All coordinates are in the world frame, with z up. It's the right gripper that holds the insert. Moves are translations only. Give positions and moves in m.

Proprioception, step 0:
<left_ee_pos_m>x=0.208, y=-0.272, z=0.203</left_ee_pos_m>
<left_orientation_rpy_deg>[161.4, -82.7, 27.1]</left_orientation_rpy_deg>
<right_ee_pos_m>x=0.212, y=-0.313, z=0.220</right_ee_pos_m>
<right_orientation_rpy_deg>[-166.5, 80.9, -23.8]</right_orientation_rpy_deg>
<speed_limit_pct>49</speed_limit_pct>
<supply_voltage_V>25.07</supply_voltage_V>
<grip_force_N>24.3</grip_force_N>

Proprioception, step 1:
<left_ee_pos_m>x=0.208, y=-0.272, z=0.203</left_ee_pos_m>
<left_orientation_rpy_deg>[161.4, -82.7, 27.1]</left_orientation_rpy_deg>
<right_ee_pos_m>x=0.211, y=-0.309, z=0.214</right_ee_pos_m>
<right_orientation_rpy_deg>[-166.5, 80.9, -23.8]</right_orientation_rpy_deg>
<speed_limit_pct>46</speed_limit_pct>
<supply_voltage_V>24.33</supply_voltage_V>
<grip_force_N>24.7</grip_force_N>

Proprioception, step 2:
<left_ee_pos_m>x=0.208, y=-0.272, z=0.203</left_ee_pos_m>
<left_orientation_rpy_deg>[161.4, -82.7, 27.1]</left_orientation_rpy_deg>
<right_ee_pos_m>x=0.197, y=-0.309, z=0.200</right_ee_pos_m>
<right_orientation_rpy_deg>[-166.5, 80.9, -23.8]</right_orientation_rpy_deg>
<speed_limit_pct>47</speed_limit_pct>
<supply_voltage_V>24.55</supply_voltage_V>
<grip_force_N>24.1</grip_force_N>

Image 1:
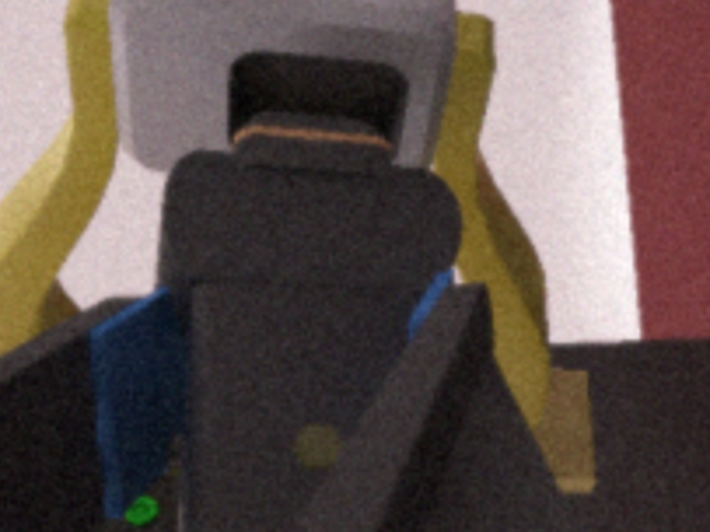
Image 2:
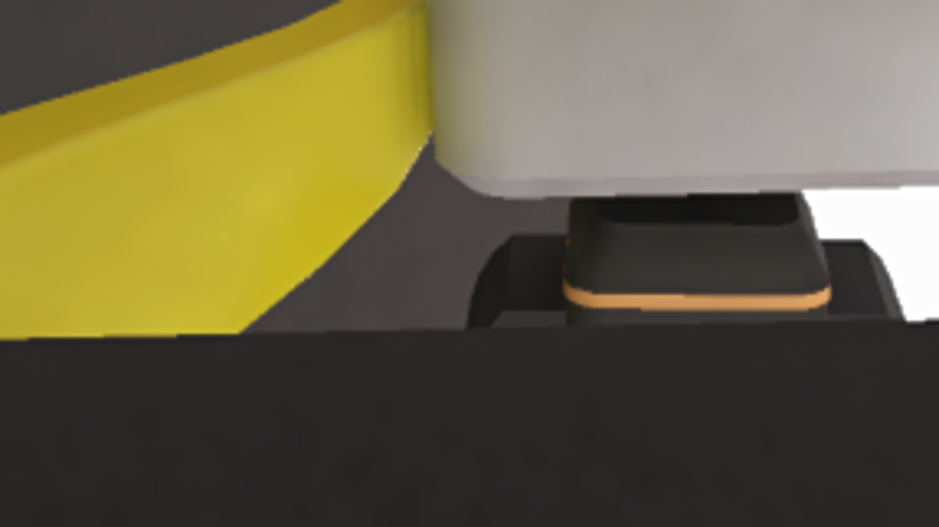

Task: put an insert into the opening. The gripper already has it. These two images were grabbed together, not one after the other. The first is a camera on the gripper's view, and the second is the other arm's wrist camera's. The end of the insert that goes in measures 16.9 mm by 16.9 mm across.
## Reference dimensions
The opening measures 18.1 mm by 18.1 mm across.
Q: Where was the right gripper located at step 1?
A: x=0.211, y=-0.309, z=0.214

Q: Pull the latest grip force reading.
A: 24.1 N

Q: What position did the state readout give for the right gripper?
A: x=0.197, y=-0.309, z=0.200
